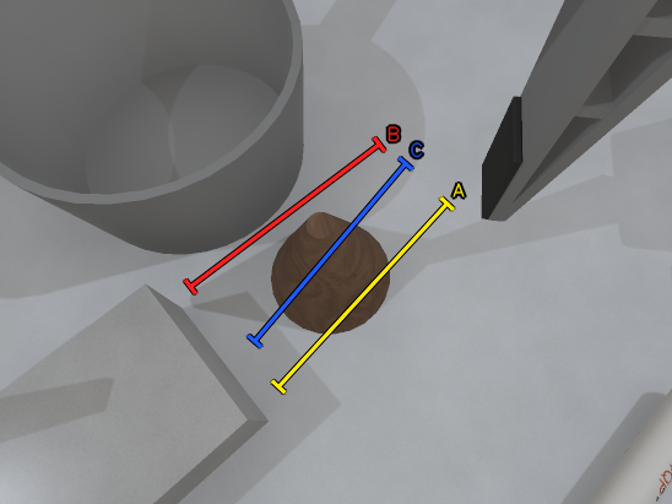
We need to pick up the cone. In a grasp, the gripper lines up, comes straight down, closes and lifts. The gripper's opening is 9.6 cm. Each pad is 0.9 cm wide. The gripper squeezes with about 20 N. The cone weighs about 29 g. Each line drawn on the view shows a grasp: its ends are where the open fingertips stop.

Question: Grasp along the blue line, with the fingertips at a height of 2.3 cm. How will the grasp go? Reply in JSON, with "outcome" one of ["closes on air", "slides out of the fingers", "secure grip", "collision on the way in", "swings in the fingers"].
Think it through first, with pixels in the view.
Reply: Open fingertips: [254, 341] and [405, 163]
Way in: clear.
The fingers overlap it by 3.2 cm from their tips.
Width at the pads: 3.4 cm
Once gripped, the pads press on it about 20° from head-on.
Weight: about 29 g
Center of mass: [328, 262], 0.0 cm horizontally from the middle of where it's gripped
The pads can hold that.
Answer: {"outcome": "secure grip"}
